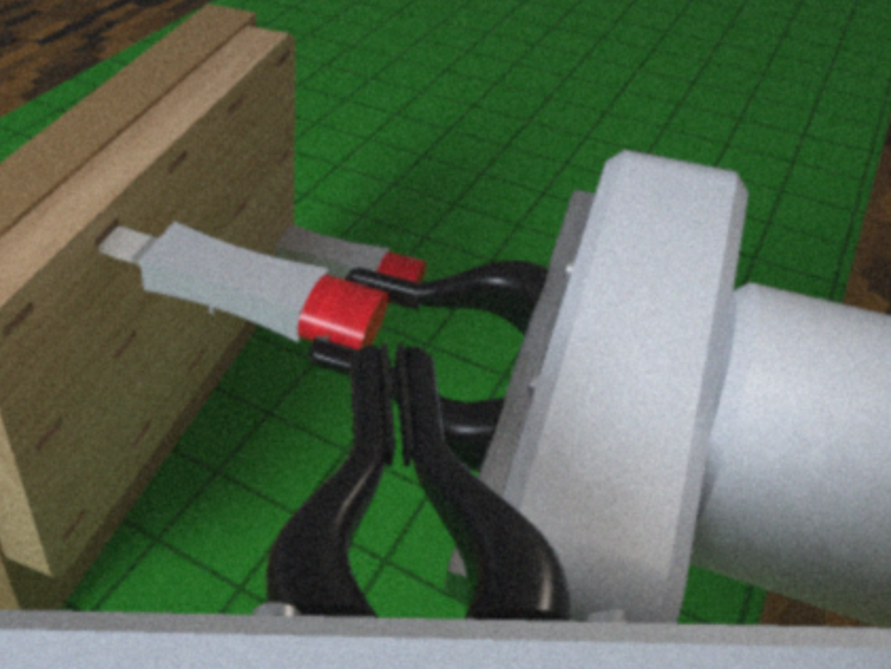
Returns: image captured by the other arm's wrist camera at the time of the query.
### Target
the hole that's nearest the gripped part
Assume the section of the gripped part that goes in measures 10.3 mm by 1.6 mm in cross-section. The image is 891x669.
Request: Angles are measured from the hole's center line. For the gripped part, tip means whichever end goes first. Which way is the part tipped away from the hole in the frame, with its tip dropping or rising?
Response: rising

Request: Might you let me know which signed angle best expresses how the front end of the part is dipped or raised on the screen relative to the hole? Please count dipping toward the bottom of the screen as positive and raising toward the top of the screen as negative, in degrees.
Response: -2.1°

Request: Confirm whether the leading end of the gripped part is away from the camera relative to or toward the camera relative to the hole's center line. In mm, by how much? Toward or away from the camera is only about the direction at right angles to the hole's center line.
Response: toward, 1.6 mm

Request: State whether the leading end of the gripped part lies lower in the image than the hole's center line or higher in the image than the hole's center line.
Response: lower

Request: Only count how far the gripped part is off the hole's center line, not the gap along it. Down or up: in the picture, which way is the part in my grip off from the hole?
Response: down

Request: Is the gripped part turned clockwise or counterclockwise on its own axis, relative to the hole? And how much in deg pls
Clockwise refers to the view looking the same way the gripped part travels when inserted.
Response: counterclockwise, 1.9°

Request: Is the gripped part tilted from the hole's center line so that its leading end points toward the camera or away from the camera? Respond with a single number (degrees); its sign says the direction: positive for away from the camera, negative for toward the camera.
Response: -0.6

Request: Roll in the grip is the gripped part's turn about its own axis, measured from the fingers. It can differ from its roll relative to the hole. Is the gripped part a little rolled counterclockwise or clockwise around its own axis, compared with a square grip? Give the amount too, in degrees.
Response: clockwise, 8.1°

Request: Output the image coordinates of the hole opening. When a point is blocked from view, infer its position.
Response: [107, 231]

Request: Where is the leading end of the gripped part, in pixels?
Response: [108, 238]

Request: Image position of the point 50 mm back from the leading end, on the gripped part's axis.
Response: [275, 292]

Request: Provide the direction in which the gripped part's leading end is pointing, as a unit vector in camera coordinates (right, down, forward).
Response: [-0.91, -0.30, 0.30]

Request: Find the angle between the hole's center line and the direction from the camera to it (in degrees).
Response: 59.9°

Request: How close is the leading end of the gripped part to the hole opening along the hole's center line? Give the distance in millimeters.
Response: 1.9 mm

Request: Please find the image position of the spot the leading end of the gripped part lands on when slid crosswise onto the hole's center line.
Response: [113, 233]

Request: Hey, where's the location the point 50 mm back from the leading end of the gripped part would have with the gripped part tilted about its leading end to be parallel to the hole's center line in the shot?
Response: [276, 285]

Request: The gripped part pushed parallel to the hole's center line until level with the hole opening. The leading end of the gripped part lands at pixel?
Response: [102, 237]

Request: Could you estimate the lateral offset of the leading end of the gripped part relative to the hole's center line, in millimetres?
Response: 2.4 mm
